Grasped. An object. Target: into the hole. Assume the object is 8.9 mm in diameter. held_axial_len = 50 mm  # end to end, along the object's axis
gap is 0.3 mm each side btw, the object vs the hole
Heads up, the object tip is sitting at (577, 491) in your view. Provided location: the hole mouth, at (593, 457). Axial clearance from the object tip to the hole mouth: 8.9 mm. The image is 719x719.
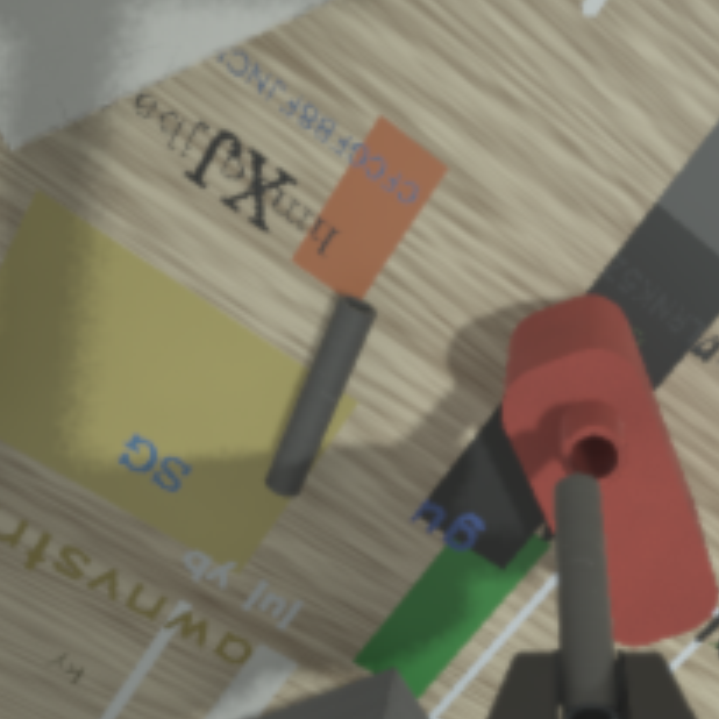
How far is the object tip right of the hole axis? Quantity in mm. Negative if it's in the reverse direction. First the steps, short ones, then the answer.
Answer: Tip at (577, 491), hole at (593, 457)
Gap along the axis ≈ 8.9 mm
Pushed straight in, it lands at (575, 470)
Its miss has a component of 18.8 px left
Scale that way ≈ 5.24 px/mm
Offset = 18.8 / 5.24 = 3.6 mm
So: -3.6
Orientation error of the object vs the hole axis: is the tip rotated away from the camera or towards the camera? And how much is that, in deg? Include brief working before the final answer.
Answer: Tip at (577, 491)
30 mm back along its center line: (584, 617)
If it were straight, that would be at (581, 575)
The difference has a component of 45.7 px away from the camera
At about 5.23 px/mm, that's 45.7 / 5.23 = 8.7 mm
Its tail end leans asin(8.7 / 30) = 17° that way, so its tip points towards the camera
So: 17° towards
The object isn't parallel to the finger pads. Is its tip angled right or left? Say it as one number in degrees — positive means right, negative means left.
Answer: -2
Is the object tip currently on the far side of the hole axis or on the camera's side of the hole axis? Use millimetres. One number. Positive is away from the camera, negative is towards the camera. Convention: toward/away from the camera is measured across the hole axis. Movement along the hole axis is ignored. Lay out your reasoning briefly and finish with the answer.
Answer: Tip at (577, 491), hole at (593, 457)
Gap along the axis ≈ 8.9 mm
Pushed straight in, it lands at (575, 470)
Its miss has a component of 11.4 px away from the camera
Scale that way ≈ 4.78 px/mm
Offset = 11.4 / 4.78 = 2.4 mm
So: 2.4
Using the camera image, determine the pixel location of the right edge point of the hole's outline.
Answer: (618, 456)
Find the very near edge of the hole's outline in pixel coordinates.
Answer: (592, 435)
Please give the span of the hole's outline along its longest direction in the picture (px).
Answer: 49
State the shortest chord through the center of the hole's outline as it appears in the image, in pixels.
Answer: 45
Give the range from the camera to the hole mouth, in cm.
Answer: 19.2 cm
